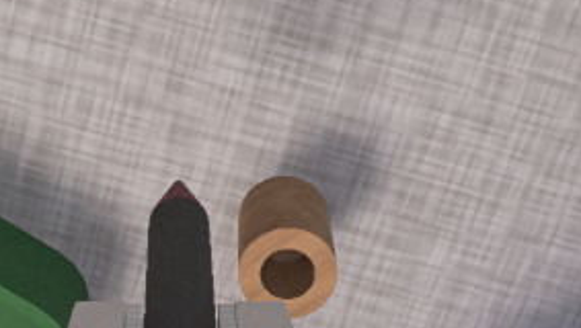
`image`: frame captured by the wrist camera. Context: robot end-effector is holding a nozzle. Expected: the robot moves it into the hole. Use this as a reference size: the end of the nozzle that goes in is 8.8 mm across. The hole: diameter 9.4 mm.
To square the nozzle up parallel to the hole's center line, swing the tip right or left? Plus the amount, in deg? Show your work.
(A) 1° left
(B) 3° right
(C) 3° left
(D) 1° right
Tip at (178, 185)
50 mm back along its center line: (180, 326)
If it were straight, that would be at (158, 325)
The difference has a component of 21.3 px right
At about 8.14 px/mm, that's 21.3 / 8.14 = 2.6 mm
Its rear end leans asin(2.6 / 50) = 3° that way, so its tip points left
Answer: B
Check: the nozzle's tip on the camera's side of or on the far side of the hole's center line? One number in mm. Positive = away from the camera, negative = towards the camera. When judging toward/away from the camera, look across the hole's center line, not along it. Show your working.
Tip at (178, 185), hole at (287, 274)
Gap along the axis ≈ 6.6 mm
Pushed straight in, it lands at (180, 171)
Its miss has a component of 100.6 px towards the camera
Scale that way ≈ 5.59 px/mm
Offset = 100.6 / 5.59 = 18.0 mm
Answer: -18.0
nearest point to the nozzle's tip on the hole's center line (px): (288, 290)
